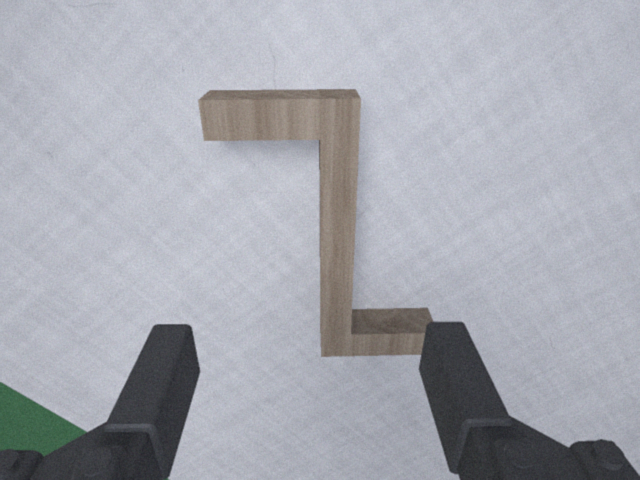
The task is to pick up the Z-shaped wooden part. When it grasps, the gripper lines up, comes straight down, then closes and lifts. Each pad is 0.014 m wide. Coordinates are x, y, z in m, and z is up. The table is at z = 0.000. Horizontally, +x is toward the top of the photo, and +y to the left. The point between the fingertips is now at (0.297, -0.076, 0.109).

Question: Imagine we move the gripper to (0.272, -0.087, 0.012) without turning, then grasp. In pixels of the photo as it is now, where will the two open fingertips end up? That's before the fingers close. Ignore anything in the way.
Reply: (274, 241) and (389, 241)

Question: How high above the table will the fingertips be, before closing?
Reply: 0.012 m

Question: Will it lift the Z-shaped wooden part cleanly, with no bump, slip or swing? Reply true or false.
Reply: true
